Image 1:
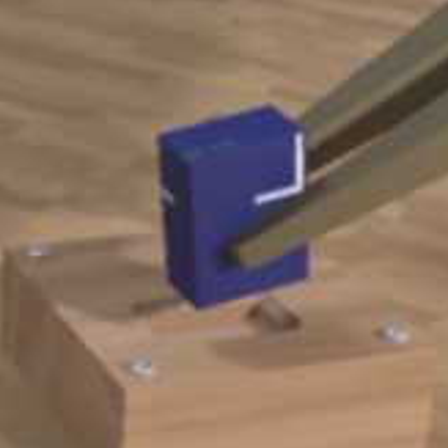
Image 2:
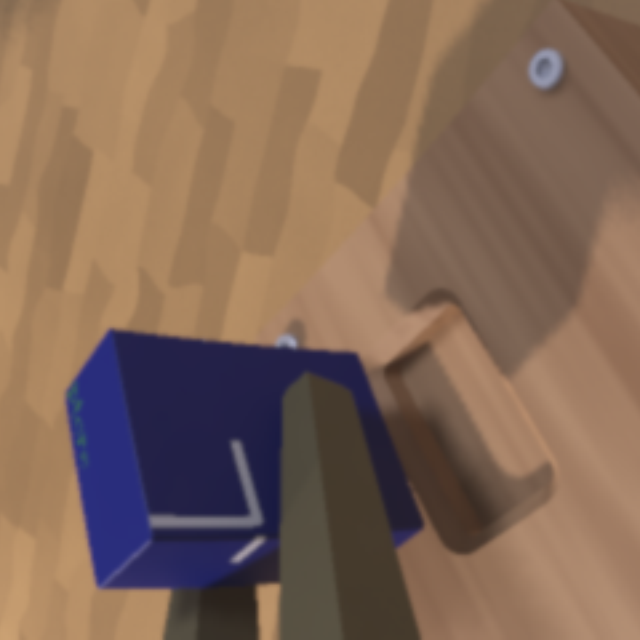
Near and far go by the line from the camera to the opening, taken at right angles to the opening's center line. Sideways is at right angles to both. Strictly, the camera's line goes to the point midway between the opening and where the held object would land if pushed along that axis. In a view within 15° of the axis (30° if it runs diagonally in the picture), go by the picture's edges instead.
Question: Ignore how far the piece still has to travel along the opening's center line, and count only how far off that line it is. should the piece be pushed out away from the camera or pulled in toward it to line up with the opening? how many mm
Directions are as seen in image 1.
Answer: pushed out away from the camera, 5 mm
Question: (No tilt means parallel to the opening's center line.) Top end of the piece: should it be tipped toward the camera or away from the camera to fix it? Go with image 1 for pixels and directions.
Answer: away
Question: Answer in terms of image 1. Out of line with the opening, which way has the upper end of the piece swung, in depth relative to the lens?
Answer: Toward the lens
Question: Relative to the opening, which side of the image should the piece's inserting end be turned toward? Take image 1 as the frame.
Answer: Left
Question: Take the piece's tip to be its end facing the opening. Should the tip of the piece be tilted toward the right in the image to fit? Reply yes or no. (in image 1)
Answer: no
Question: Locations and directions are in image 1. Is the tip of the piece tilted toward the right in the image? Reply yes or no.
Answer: yes
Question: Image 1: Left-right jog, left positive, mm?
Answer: 3 mm
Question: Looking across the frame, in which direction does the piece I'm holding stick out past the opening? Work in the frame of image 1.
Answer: To the right.
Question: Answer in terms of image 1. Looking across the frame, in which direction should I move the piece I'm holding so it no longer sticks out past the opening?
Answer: To the left.
